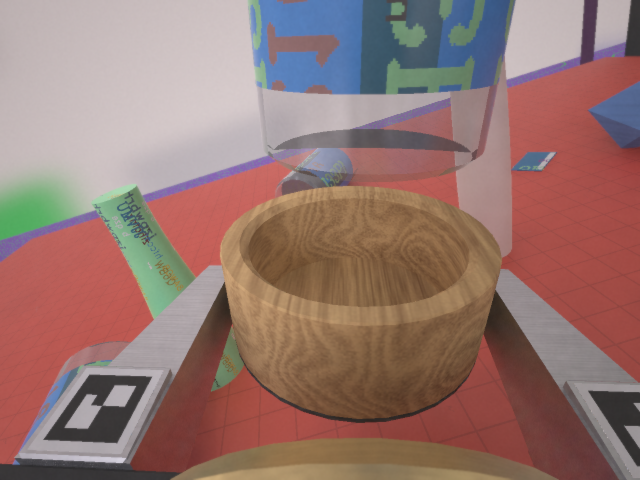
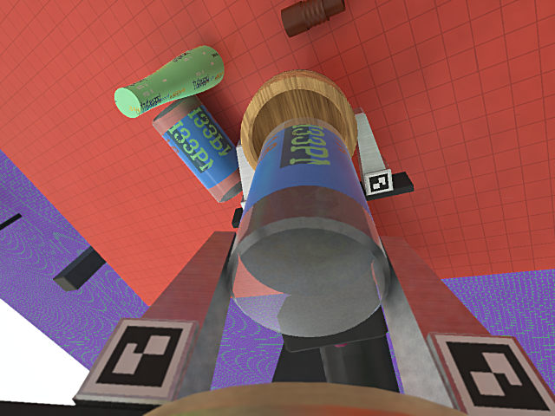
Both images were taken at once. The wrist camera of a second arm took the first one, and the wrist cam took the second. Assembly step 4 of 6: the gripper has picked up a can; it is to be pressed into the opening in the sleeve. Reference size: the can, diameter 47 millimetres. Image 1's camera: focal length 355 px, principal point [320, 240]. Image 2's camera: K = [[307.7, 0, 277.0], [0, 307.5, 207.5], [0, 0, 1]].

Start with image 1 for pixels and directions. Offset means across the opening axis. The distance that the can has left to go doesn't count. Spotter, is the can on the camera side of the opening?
Yes
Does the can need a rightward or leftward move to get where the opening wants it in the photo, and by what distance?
Leftward, 2.4 mm
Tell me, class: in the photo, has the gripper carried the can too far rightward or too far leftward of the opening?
It has carried it too far rightward.
